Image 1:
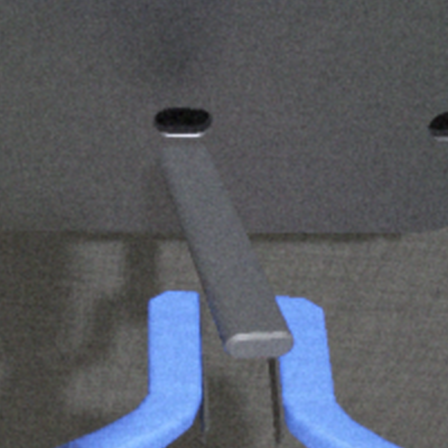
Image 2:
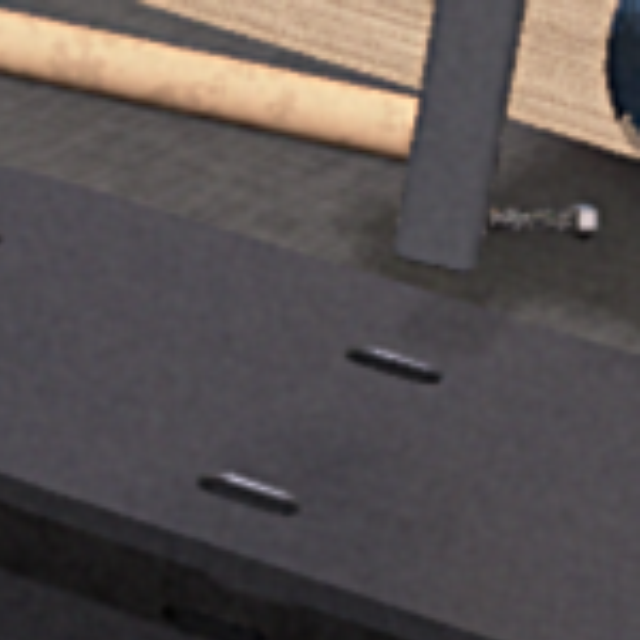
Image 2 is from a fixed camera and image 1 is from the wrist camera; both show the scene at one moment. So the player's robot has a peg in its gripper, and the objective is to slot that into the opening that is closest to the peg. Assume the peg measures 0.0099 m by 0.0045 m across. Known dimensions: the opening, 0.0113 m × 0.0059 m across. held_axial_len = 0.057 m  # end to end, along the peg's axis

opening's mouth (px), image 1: (182, 122)
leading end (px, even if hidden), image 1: (182, 156)
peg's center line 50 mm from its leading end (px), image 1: (248, 317)
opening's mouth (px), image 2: (394, 365)
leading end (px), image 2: (435, 260)
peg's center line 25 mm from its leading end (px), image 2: (471, 52)
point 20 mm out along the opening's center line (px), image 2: (441, 201)
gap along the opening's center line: 14 mm
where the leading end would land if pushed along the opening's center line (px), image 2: (402, 373)
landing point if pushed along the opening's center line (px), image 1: (175, 114)
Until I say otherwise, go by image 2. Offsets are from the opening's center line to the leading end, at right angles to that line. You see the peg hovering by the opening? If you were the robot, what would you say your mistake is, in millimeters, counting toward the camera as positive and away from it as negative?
+2 mm
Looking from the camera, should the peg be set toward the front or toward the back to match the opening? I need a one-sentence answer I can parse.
It should be set toward the back.
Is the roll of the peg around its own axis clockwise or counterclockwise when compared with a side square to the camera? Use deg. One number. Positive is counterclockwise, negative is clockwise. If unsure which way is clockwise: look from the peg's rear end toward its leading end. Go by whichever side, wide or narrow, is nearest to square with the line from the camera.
-15
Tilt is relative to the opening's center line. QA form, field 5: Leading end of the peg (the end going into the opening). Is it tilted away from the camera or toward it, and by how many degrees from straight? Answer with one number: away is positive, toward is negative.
8°
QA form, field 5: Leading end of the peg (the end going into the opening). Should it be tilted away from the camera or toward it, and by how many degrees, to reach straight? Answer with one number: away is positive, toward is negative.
-8°
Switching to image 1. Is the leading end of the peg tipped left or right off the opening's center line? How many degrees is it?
left, 6°
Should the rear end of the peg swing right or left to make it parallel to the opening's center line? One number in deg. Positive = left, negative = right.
+6
